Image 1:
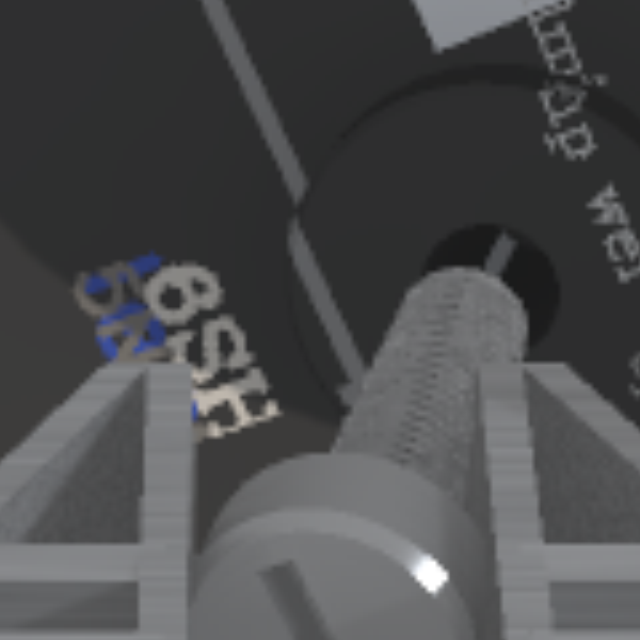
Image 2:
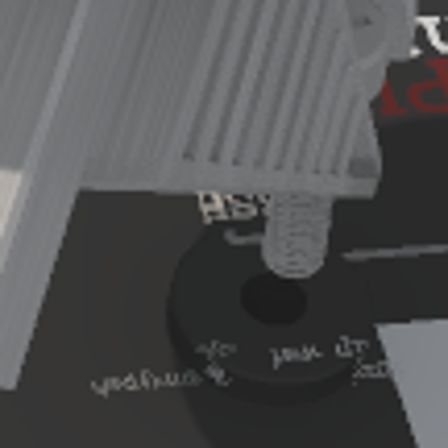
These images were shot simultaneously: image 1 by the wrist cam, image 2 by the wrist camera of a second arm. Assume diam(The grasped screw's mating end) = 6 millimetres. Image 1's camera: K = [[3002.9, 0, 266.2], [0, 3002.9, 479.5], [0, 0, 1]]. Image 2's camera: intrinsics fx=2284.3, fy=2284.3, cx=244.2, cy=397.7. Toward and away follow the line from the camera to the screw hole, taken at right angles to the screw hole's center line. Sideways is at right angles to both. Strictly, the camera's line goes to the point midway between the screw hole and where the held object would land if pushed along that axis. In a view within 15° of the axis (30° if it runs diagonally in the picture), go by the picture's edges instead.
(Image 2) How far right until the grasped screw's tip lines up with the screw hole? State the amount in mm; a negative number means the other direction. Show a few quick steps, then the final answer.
Tip at (293, 256), screw hole at (273, 299)
Gap along the axis ≈ 6.7 mm
Pushed straight in, it lands at (281, 301)
Its miss has a component of 7.5 px right
Scale that way ≈ 10.4 px/mm
Offset = 7.5 / 10.4 = 0.7 mm
Answer: -0.7
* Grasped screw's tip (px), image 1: (464, 325)
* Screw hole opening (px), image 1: (489, 292)
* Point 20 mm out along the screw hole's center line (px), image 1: (406, 449)
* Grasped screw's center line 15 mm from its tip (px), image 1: (397, 478)
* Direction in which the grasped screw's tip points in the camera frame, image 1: [0.24, -0.46, 0.86]
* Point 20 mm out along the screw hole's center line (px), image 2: (312, 156)
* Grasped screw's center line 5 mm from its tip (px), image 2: (298, 219)
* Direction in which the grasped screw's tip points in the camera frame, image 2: [-0.07, 0.62, 0.78]
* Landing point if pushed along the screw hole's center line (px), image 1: (489, 277)
